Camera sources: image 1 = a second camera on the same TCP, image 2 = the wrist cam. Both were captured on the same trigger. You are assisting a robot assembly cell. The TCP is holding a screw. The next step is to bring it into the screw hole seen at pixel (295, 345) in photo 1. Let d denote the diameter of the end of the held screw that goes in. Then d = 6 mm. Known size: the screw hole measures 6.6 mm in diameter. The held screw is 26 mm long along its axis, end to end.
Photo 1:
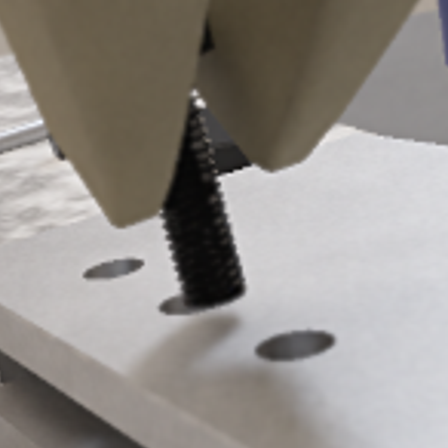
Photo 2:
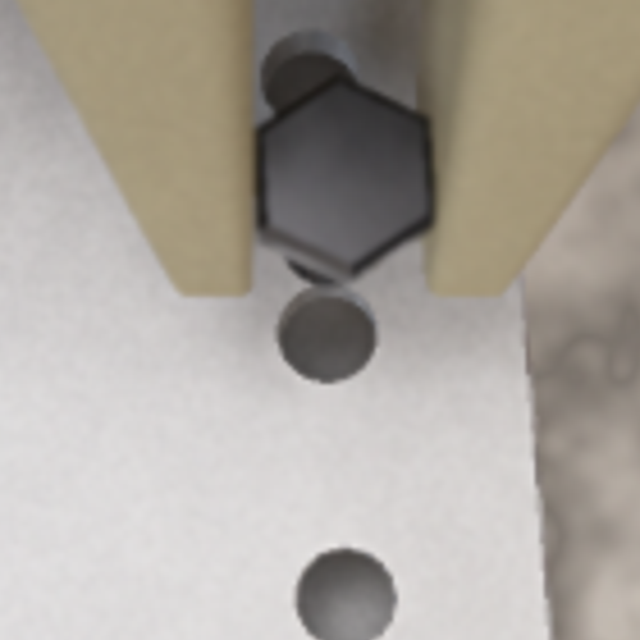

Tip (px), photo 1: [216, 298]
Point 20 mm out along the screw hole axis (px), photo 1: [253, 101]
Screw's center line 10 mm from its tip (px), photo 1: [187, 190]
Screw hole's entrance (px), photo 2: [309, 77]
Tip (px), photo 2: [327, 242]
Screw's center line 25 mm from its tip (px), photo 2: [344, 175]
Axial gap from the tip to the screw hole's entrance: 1.7 mm
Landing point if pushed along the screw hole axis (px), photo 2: [327, 247]
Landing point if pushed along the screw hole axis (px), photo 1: [219, 316]

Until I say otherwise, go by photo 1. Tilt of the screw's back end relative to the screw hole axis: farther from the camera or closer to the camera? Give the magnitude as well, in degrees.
Farther, 1 degree

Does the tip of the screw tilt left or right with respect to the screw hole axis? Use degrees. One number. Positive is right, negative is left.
+4

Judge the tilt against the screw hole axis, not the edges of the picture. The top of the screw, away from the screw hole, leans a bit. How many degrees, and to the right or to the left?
4° to the left

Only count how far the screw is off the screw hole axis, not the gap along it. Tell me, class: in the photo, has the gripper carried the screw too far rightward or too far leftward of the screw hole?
It has carried it too far leftward.

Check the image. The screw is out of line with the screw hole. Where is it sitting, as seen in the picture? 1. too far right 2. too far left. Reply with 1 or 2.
2

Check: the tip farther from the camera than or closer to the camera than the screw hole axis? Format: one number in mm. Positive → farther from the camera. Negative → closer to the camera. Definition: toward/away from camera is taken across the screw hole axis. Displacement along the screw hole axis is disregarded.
+9.9

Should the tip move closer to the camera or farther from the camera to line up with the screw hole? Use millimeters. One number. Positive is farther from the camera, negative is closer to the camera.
-9.9
